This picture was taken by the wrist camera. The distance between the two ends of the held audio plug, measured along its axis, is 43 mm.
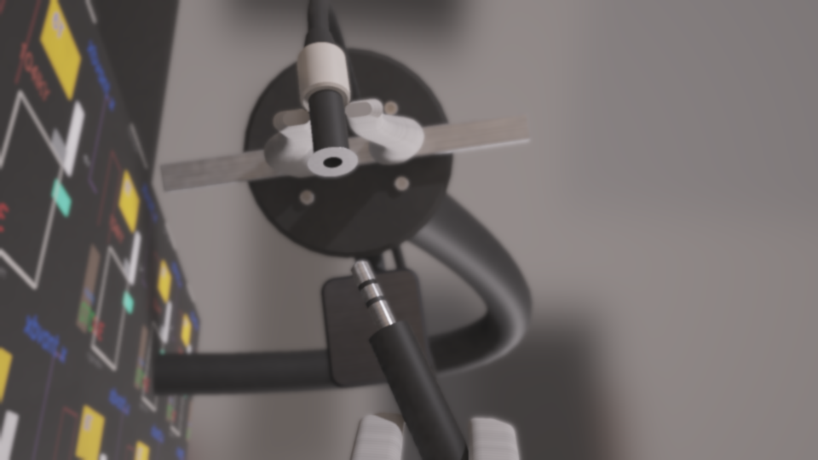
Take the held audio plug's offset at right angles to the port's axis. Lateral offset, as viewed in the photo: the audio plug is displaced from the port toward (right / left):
Right
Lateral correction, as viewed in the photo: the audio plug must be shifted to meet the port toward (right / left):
Left
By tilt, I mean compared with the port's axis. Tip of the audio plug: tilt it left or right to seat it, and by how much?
Right by 16°
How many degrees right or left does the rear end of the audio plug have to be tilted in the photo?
16° left.
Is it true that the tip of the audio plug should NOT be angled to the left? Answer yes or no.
yes
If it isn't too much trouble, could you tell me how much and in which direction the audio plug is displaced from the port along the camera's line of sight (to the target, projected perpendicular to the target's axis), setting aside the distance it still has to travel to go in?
5.0 mm away from the camera
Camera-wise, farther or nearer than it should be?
Farther
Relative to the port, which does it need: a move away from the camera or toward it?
toward
